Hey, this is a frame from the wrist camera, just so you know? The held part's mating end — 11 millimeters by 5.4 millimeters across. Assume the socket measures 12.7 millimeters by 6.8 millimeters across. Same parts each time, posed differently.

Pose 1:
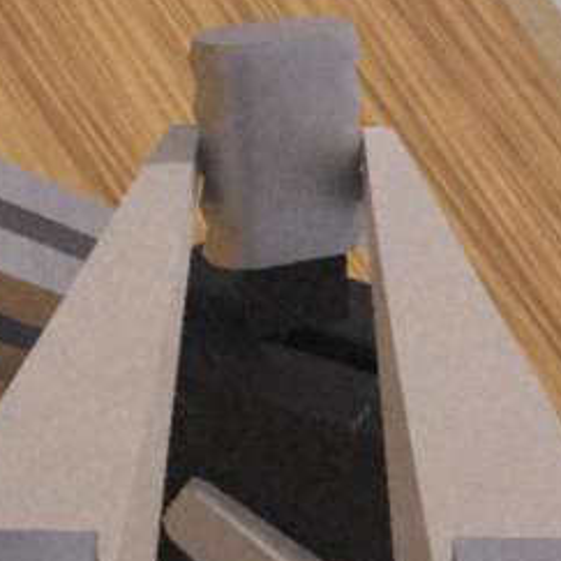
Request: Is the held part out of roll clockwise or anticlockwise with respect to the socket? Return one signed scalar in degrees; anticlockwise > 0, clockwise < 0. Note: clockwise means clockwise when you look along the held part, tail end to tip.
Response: 31
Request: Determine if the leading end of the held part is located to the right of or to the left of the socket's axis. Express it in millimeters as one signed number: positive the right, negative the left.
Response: -4.6
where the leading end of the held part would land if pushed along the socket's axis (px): [287, 333]

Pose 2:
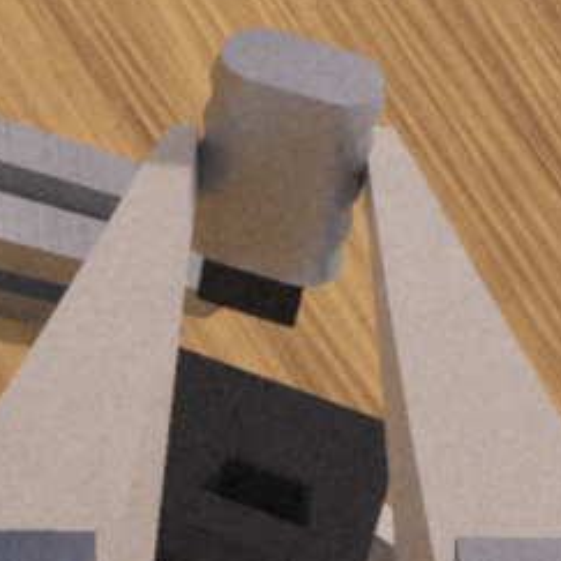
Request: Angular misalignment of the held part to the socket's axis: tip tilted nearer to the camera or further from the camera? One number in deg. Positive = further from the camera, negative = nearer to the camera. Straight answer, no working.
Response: 9
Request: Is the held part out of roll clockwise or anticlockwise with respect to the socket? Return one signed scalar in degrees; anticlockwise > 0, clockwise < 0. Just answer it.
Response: 2
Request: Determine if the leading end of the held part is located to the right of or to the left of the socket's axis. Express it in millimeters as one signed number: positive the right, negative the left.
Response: -6.6
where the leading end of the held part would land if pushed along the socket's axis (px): [205, 464]

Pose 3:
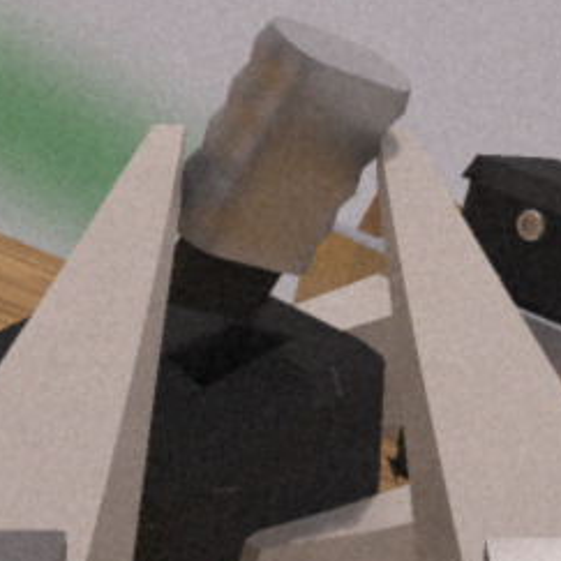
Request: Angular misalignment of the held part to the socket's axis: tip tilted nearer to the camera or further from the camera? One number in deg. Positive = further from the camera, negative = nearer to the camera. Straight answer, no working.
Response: -1
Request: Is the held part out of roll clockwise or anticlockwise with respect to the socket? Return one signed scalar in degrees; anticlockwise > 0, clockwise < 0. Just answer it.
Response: -23
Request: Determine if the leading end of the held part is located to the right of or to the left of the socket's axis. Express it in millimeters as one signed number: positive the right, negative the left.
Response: -2.4
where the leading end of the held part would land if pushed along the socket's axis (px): [200, 342]

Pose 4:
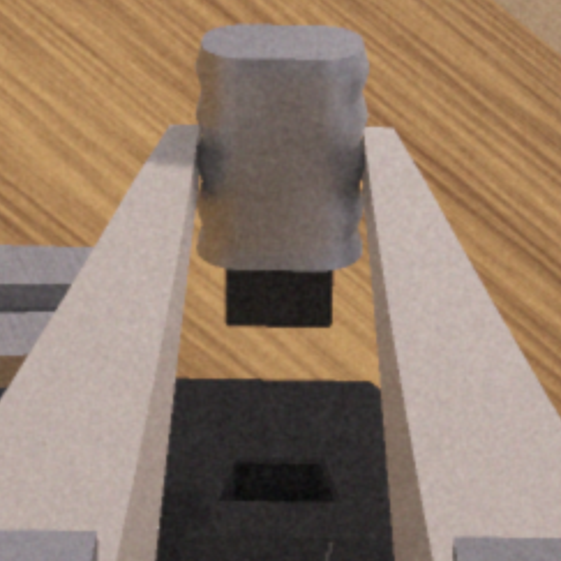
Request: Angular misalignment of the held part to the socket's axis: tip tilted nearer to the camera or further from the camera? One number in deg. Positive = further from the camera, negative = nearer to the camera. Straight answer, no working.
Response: 0
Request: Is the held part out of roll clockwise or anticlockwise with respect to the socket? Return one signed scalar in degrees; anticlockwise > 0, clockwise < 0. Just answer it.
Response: 0
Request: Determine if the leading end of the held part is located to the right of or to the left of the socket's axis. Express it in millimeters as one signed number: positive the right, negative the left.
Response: -0.1
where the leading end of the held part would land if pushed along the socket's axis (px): [276, 478]

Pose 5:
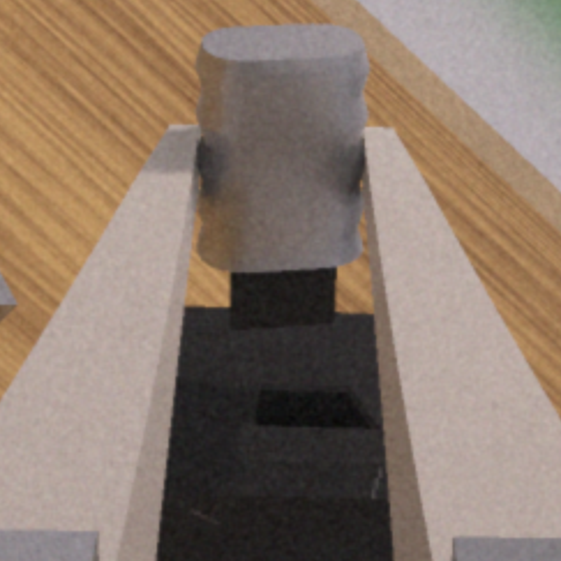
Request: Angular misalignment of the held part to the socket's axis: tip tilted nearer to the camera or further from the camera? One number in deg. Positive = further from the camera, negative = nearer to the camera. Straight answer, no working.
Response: 1
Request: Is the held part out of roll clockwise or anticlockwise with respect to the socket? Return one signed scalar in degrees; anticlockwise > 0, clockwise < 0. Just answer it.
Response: 1
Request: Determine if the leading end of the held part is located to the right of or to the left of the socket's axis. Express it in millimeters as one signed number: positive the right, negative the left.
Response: -4.6
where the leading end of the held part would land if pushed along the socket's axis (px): [267, 389]

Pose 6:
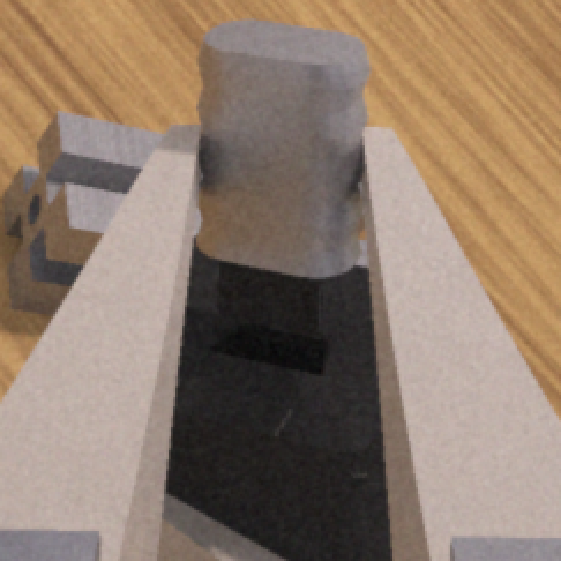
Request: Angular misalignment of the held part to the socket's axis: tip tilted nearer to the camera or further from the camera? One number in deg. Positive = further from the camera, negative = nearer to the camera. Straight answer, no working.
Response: 0
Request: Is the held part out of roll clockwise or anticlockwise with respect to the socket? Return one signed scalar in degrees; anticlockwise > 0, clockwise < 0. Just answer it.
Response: 0
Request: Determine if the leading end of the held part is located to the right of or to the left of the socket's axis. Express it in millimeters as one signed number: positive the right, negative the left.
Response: 0.2
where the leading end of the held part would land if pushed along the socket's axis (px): [276, 341]

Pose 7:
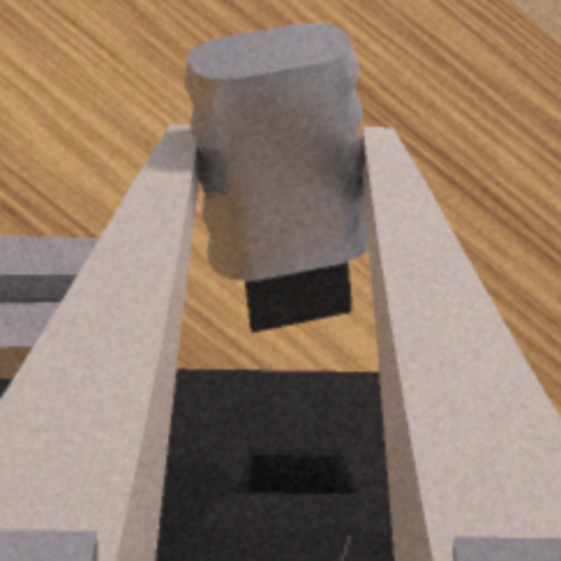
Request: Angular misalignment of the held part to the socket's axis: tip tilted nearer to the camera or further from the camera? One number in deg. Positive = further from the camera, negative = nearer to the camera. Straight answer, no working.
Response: 5
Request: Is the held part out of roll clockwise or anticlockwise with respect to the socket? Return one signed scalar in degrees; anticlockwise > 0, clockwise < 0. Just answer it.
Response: 13
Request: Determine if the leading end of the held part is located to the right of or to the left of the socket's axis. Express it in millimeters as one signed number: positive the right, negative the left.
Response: -0.1
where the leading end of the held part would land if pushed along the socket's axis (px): [293, 456]

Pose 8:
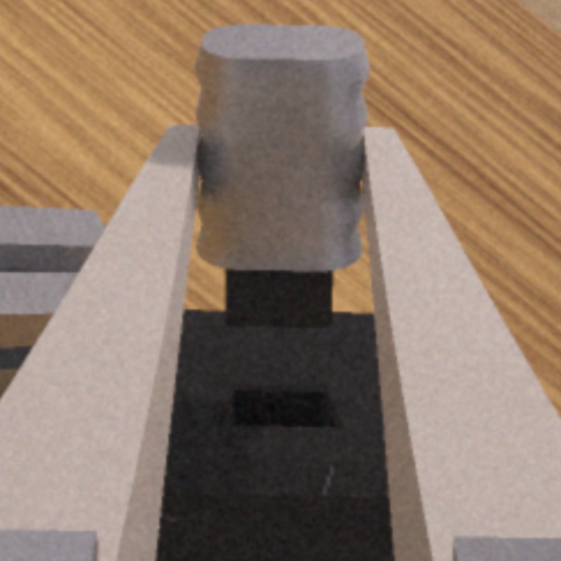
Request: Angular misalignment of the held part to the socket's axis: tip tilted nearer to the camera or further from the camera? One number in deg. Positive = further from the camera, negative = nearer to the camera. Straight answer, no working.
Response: 0
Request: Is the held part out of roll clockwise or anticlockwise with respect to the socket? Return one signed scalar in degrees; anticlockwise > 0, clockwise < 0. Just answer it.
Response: 0
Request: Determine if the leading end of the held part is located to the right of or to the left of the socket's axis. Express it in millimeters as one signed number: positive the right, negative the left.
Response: 0.0
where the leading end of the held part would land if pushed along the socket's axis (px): [277, 404]
